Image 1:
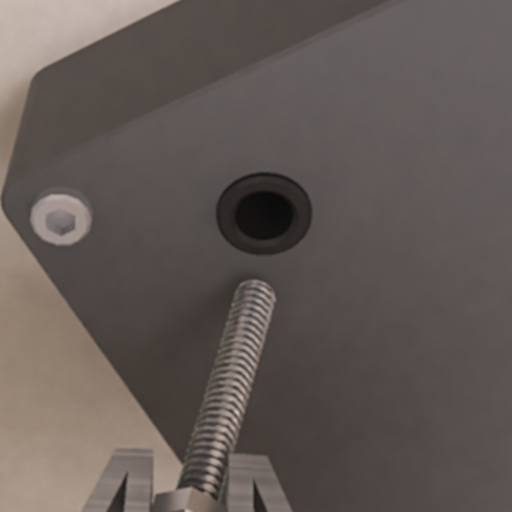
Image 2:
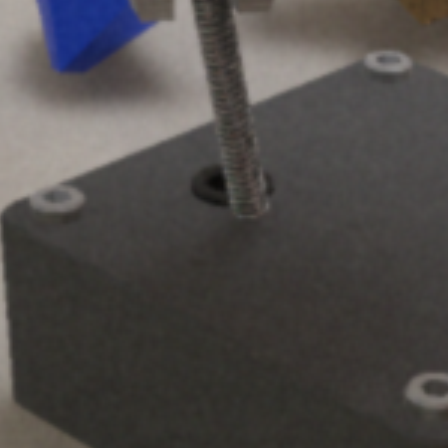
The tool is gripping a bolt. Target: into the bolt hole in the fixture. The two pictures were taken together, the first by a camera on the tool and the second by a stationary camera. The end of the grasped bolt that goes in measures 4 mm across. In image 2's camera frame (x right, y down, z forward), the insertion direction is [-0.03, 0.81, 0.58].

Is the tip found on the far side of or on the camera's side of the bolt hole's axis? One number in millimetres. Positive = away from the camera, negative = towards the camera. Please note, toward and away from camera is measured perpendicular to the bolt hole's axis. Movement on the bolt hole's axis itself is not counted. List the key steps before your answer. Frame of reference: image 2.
Image 2: tip at [250, 209], bolt hole at [232, 179]
Image 1: tip at [256, 293], bolt hole at [264, 218]
Let g be the gap along the axis, d the offset away from image 2's camera, and s the offset to the right in image 2
s ≈ 2.0 mm
In image 2 it looks -3.1 mm out along the axis: 0.9 g + 0.44 d = -3.1
In image 1 it looks 7.3 mm out along the axis: 0.55 g - 0.79 d + 0.28 s = 7.3
Solving: g = 0.5 mm, d = -8.2 mm
Final answer: -8.2

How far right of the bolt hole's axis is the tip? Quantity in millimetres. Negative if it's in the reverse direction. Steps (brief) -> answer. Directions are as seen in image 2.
Tip at [250, 209], bolt hole at [232, 179]
Gap along the axis ≈ 0.5 mm
Pushed straight in, it lands at [250, 214]
Its miss has a component of 18.3 px right
Scale that way ≈ 9.31 px/mm
Offset = 18.3 / 9.31 = 2.0 mm
Final answer: +2.0

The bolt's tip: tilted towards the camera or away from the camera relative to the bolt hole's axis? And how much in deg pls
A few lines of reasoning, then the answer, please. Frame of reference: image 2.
If it were straight, the bolt would be seen about 63° from end-on
It's seen about 54° from end-on
Its back end leans 63 - 54 = 9° towards the camera, so its tip points away from the camera
Final answer: away, 9°

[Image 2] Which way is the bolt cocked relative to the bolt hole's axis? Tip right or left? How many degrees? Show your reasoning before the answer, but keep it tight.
Tip at [250, 209]
20 mm back along its center line: [219, 46]
If it were straight, that would be at [251, 29]
The difference has a component of 31.6 px left
At about 10.08 px/mm, that's 31.6 / 10.08 = 3.1 mm
Its back end leans asin(3.1 / 20) = 9° that way, so its tip points right
Final answer: right, 9°
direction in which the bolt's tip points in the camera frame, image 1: [0.29, -0.65, 0.70]
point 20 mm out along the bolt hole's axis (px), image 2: [231, 3]
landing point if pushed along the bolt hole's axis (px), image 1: [256, 289]
